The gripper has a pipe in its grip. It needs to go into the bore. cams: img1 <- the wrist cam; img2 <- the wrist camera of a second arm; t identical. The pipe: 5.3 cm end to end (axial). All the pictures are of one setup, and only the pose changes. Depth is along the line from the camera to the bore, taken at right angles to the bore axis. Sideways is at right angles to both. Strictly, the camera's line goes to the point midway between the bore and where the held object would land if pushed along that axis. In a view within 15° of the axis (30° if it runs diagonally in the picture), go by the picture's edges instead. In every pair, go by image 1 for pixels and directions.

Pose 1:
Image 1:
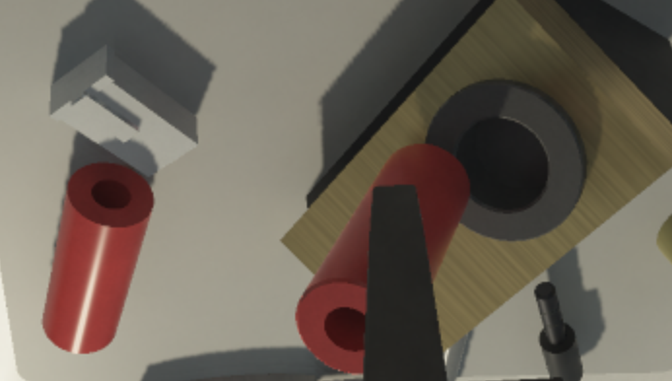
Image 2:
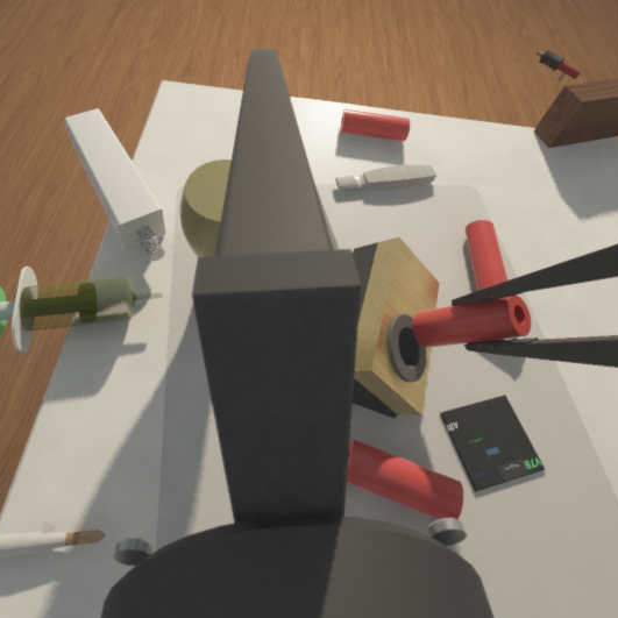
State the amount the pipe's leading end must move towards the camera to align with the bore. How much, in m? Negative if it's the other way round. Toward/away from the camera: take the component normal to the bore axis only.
0.015
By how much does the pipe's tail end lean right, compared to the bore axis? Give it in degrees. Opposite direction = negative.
9
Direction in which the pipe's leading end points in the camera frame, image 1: [0.24, -0.54, 0.81]

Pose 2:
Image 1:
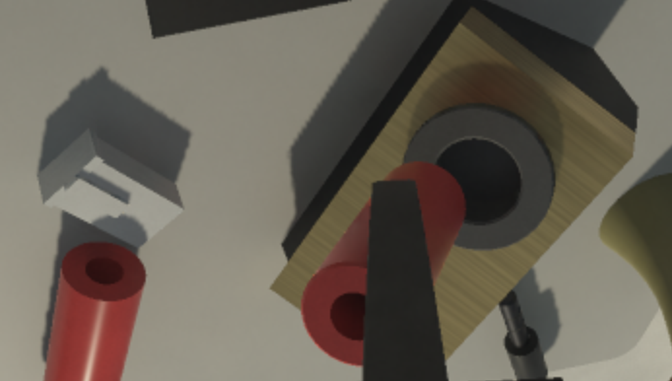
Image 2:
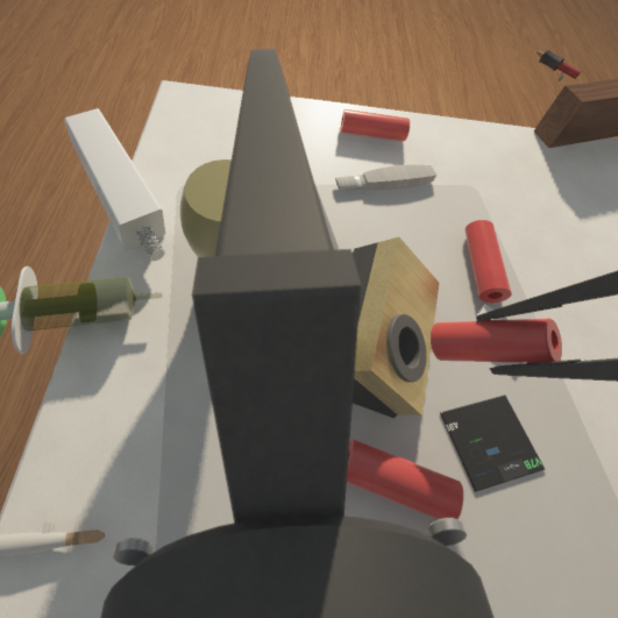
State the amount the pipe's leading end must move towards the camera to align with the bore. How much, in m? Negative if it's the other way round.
0.005
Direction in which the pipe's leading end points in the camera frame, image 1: [0.21, -0.43, 0.88]

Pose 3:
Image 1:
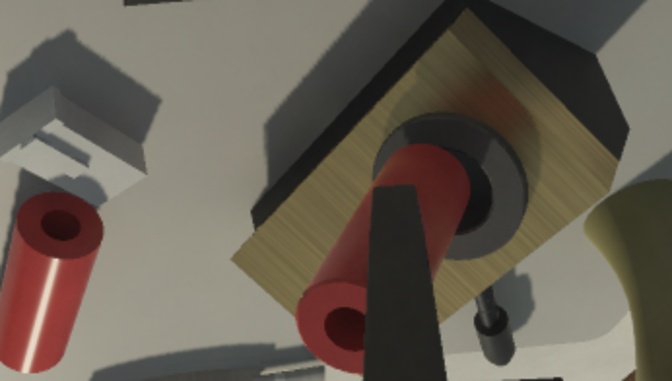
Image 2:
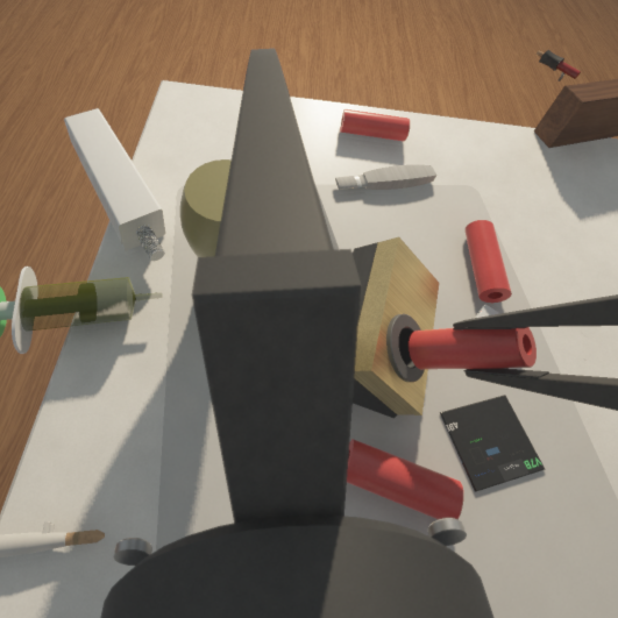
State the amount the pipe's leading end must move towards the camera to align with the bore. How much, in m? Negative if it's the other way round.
0.000
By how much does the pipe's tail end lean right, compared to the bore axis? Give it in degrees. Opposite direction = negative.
3
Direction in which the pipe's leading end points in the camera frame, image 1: [0.24, -0.54, 0.81]

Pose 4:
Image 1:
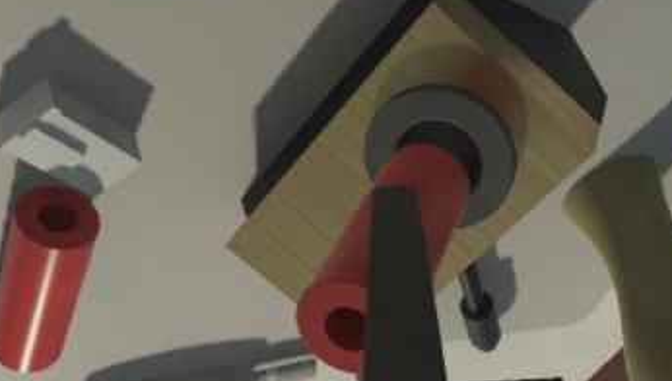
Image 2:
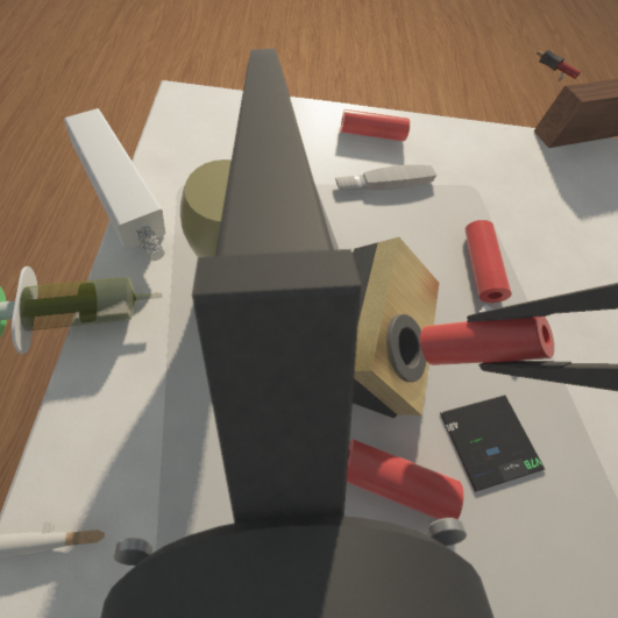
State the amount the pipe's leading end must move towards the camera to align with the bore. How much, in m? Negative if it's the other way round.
0.000
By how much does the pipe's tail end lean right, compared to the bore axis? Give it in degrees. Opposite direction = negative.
0
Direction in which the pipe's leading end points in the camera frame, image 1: [0.24, -0.54, 0.81]
